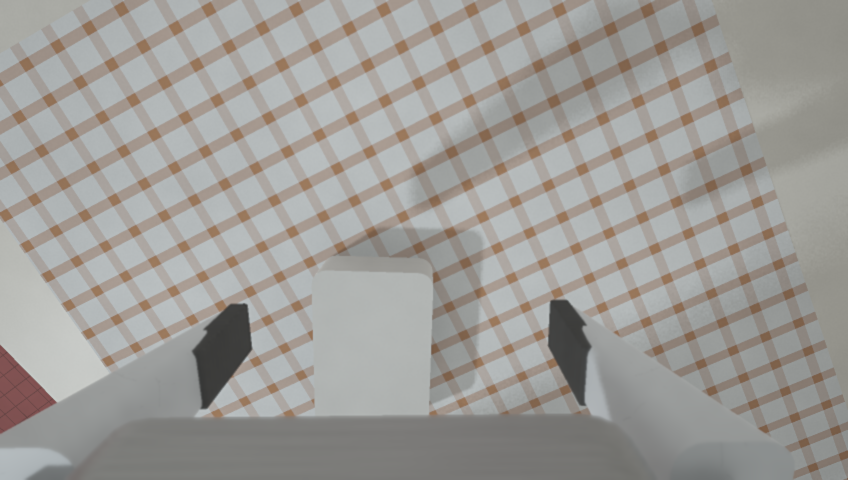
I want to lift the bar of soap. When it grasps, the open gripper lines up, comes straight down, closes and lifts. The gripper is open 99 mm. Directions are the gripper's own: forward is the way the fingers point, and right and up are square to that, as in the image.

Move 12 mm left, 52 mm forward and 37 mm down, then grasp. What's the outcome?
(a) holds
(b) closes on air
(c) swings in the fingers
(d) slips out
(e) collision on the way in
a

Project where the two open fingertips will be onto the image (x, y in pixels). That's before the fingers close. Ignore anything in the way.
(272, 355) and (490, 353)

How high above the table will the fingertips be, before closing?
9 mm
